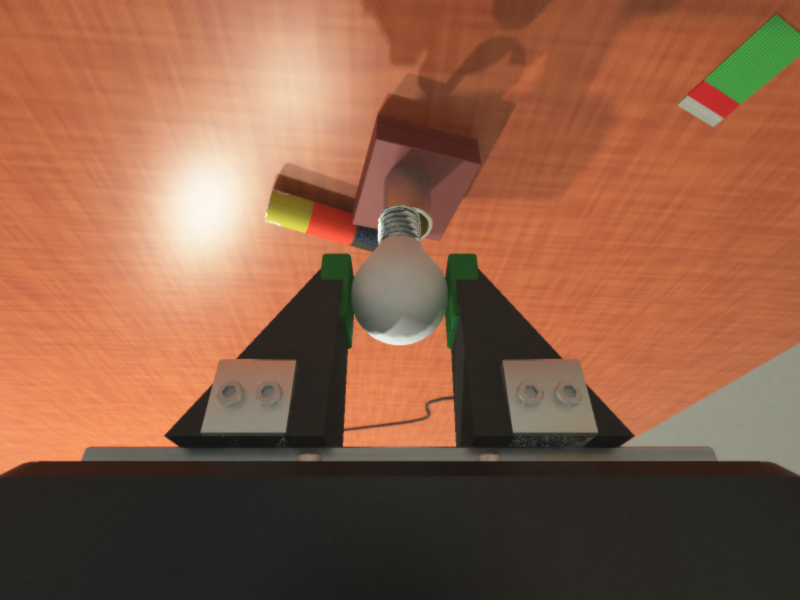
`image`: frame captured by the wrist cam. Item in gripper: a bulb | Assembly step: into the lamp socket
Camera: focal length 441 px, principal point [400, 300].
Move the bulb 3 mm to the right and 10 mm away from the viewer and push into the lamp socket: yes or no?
Yes. It's already straight, so go ahead.
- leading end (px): [399, 218]
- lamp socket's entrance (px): [407, 226]
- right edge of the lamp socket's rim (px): [429, 225]
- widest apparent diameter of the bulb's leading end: 40 px
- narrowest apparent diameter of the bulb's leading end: 29 px
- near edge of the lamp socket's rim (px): [407, 210]
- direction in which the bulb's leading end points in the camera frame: [0.00, -0.83, 0.56]

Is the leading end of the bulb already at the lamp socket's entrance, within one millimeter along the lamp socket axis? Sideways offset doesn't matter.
no
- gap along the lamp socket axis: 6 mm
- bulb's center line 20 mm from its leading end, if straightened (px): [399, 266]
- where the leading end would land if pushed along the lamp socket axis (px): [399, 205]
